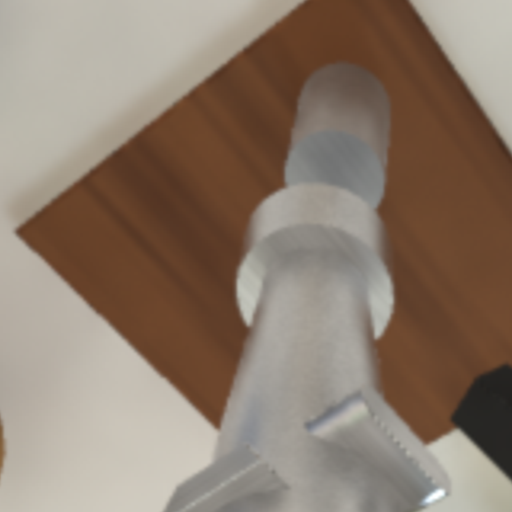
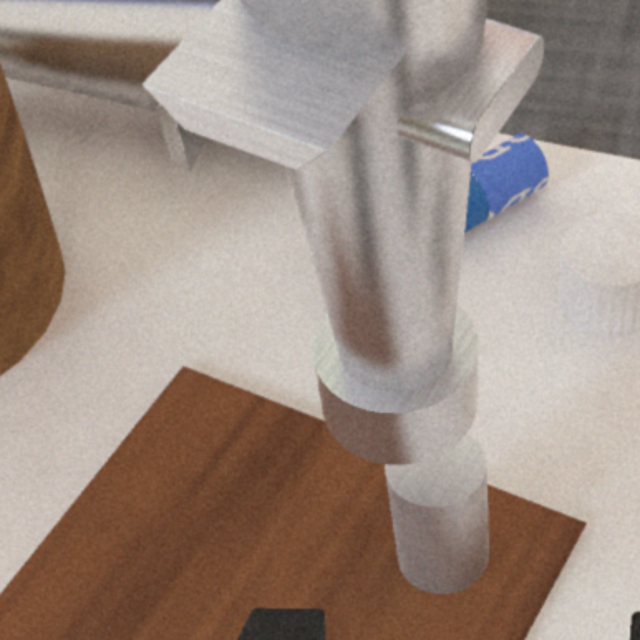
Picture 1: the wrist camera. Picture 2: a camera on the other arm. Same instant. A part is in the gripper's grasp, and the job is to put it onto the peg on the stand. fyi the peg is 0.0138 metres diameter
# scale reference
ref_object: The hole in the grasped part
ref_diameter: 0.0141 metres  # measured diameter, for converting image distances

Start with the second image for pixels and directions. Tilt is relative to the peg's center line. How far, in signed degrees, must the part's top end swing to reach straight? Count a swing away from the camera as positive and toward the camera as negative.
+2.4°
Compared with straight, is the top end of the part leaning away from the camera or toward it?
Toward
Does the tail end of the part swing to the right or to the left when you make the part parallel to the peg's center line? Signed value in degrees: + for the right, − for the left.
-1.1
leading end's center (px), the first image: (318, 253)
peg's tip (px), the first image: (334, 179)
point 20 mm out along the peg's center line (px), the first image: (324, 252)
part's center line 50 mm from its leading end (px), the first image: (302, 493)
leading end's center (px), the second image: (400, 401)
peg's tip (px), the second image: (435, 465)
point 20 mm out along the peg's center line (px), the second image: (427, 367)
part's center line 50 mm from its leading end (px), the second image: (371, 69)
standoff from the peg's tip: 14 mm
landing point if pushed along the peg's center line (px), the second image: (408, 467)
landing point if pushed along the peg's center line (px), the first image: (326, 203)
